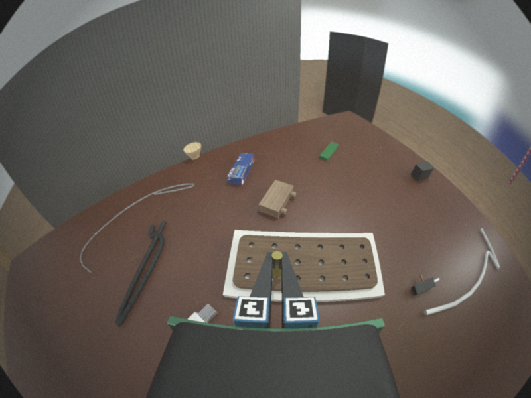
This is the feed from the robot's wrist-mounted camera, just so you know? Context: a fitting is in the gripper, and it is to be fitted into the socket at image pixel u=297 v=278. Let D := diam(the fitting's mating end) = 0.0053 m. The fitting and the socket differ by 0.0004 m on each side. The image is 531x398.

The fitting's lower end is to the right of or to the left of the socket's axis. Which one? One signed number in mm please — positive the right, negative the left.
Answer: -19
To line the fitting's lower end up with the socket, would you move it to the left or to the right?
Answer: Right
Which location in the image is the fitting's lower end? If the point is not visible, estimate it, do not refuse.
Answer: (276, 276)
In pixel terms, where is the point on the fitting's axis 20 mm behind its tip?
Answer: (277, 268)
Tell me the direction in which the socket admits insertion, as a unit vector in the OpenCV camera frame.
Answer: [0.03, 0.66, 0.75]
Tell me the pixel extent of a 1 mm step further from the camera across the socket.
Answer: 1.0
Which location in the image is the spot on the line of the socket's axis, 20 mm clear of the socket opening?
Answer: (299, 271)
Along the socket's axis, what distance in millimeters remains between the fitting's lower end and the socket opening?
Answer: Hard to tell at this size: roughly 0 to 11 mm. A closer look would help.
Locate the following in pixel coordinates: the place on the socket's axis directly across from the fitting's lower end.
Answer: (297, 277)
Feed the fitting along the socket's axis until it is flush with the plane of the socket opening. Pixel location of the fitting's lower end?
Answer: (276, 277)
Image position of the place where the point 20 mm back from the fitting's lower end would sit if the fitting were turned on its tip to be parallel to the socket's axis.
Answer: (277, 268)
